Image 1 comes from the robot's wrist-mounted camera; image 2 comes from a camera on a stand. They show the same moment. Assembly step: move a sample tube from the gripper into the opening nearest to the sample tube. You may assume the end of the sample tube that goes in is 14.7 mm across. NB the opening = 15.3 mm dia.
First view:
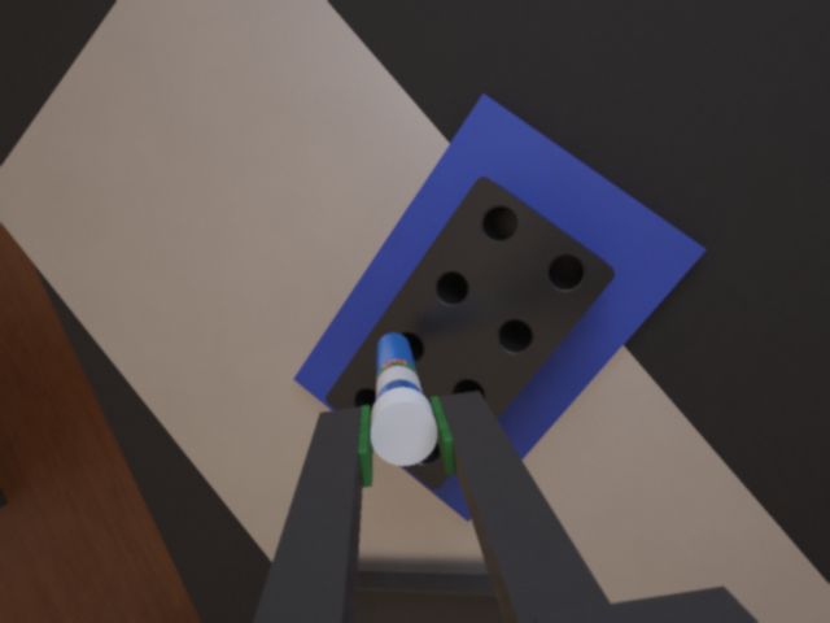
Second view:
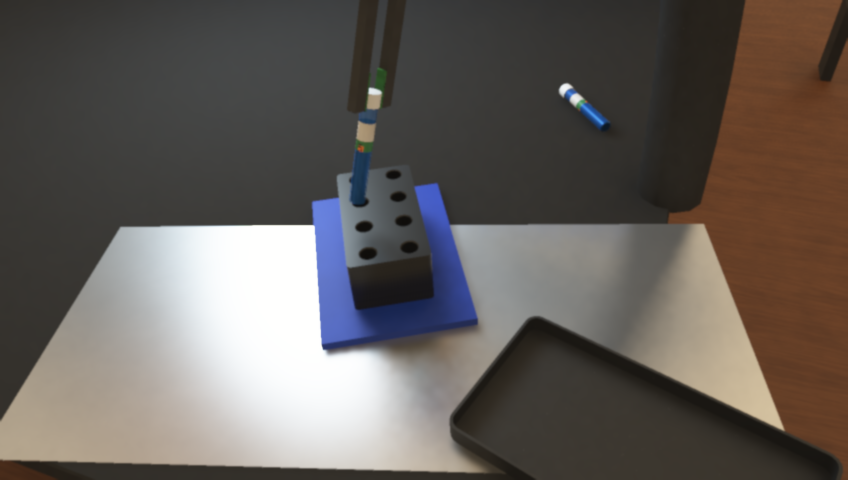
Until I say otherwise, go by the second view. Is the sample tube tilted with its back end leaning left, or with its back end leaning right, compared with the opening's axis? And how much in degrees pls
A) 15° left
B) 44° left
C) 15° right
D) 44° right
C
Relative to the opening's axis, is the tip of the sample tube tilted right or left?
Left
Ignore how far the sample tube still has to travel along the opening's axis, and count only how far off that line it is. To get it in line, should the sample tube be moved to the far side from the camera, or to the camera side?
To the camera side, 5 mm.
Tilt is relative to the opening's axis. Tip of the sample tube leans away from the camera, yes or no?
No
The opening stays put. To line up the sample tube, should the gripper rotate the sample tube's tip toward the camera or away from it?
Rotate the tip 12° away from the camera.
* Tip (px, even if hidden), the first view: [393, 348]
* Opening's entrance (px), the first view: [408, 348]
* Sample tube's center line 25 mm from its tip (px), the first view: [395, 361]
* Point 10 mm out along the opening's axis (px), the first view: [402, 353]
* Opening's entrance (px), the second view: [364, 226]
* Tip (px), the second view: [356, 201]
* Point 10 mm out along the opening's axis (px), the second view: [362, 218]
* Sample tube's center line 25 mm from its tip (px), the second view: [360, 176]
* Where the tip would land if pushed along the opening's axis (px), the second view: [360, 223]
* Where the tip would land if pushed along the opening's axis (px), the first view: [409, 336]
